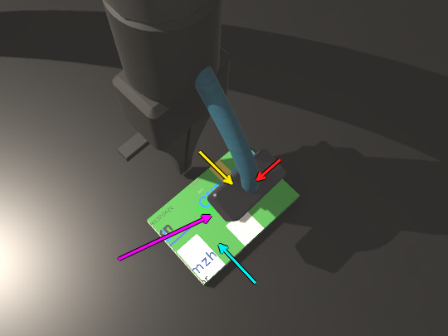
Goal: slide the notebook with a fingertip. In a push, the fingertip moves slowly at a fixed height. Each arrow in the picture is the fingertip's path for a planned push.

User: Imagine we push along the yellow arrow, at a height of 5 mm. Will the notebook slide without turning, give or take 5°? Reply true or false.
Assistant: false
